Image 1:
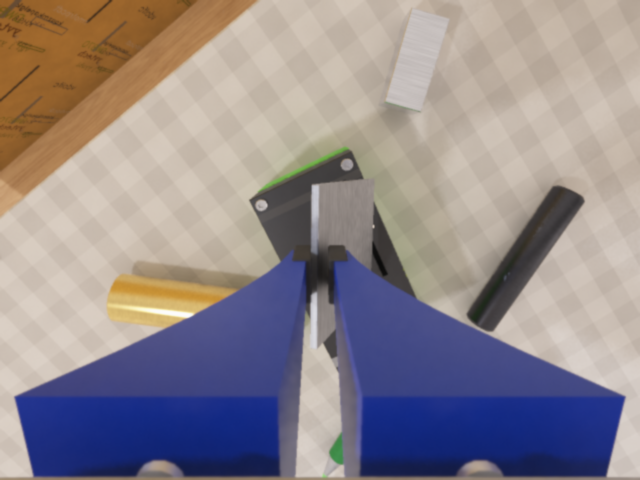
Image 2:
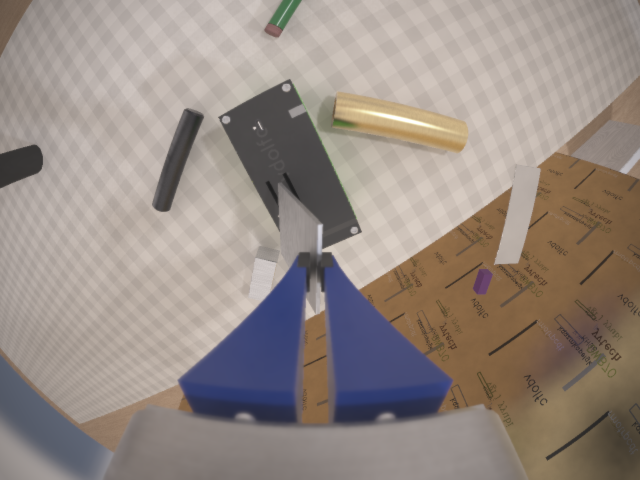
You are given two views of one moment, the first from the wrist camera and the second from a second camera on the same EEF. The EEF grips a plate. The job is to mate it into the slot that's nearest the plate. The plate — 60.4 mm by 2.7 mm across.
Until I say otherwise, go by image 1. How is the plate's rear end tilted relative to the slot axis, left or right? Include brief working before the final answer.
Leading end at x=370, y=235
50 mm back along its center line: x=340, y=253
If it were straight, that would be at x=383, y=264
The difference has a component of 42.5 px left
At about 2.38 px/mm, that's 42.5 / 2.38 = 17.9 mm
Its rear end leans asin(17.9 / 50) = 21° that way, so its leading end points right
=> Left

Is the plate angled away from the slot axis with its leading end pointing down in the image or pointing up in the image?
Down

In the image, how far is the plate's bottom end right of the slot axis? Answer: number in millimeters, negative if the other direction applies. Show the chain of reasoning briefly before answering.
Leading end at x=370, y=235, slot at x=364, y=229
Gap along the axis ≈ 13.8 mm
Pushed straight in, it lands at x=367, y=229
Its miss has a component of 2.7 px right
Scale that way ≈ 1.76 px/mm
Offset = 2.7 / 1.76 = 1.5 mm
=> 1.5

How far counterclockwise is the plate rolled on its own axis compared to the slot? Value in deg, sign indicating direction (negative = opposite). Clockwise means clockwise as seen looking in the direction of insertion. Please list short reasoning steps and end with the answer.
Across its leading end, its midline runs from x=368, y=289 to x=372, y=178
Matched to the slot, that would run from x=391, y=287 to x=348, y=183
So it's rolled about 25° clockwise
=> -25
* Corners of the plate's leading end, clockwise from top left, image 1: x=369, y=178, x=374, y=178, x=370, y=289, x=365, y=289
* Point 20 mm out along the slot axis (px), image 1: x=368, y=238
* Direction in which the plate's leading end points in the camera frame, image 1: [0.37, -0.17, 0.92]
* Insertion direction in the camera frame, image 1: [0.01, -0.25, 0.97]
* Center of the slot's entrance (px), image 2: x=284, y=213
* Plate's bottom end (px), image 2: x=280, y=219
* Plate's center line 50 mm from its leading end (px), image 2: x=301, y=249
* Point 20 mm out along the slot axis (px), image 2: x=282, y=222
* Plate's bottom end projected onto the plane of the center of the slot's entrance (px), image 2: x=282, y=213
